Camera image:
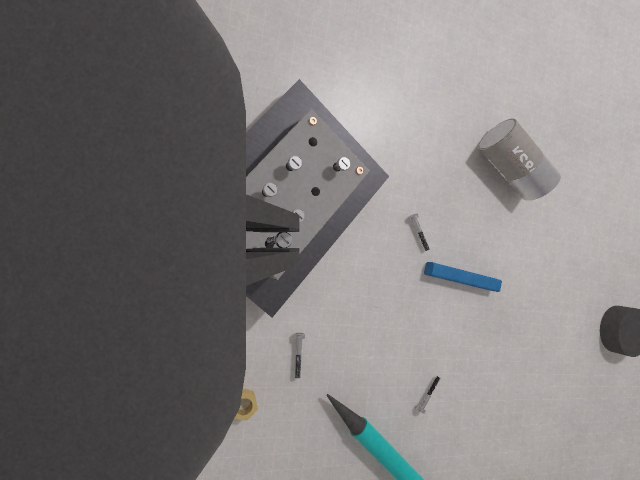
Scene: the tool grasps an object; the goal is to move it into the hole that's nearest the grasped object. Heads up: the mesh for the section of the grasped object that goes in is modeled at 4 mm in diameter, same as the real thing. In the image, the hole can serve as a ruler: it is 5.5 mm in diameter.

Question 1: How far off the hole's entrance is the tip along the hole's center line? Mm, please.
Hard to tell when looking along the axis: roughly 5 to 27 mm. A look from the side would settle it.
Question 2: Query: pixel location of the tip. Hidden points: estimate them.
[270, 239]
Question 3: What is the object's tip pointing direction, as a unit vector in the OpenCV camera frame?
[-0.34, 0.00, 0.94]
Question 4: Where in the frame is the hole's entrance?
[269, 243]
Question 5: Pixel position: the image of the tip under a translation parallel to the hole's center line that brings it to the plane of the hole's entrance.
[266, 240]
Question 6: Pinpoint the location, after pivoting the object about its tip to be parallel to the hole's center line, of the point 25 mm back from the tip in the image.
[281, 239]
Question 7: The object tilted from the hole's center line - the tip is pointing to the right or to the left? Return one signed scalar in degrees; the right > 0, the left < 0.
0
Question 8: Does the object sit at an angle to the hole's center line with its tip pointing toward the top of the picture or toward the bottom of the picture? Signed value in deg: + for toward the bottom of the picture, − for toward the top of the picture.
0
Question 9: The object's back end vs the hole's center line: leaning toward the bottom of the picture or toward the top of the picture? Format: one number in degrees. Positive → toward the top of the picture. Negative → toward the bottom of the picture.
0
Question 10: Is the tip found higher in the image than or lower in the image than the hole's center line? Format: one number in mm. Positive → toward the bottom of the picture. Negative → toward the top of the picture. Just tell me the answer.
-2
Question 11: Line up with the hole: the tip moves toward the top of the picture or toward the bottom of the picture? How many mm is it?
down, 2 mm
